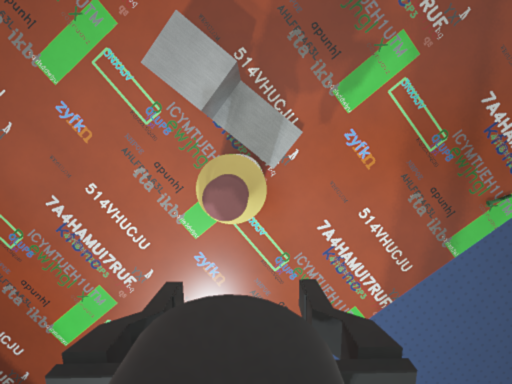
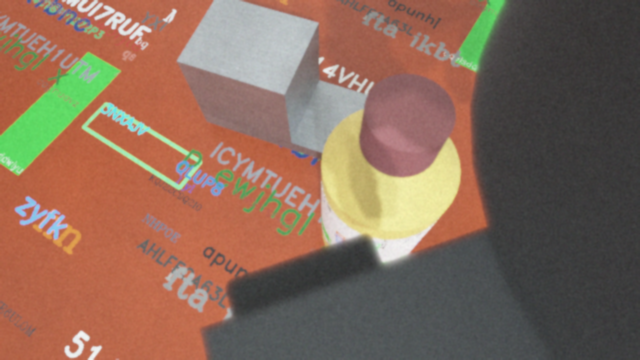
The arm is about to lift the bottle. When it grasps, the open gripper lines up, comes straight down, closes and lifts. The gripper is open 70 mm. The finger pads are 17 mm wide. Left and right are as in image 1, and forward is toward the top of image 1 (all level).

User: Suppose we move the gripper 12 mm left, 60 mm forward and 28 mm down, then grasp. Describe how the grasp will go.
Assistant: It's held firmly, and lifts cleanly.

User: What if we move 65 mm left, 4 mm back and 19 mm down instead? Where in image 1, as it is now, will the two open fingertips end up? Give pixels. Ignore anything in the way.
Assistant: (97, 283) and (199, 282)

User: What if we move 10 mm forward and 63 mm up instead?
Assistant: (127, 374) and (332, 371)

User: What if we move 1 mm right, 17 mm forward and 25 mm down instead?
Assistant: (195, 250) and (294, 249)
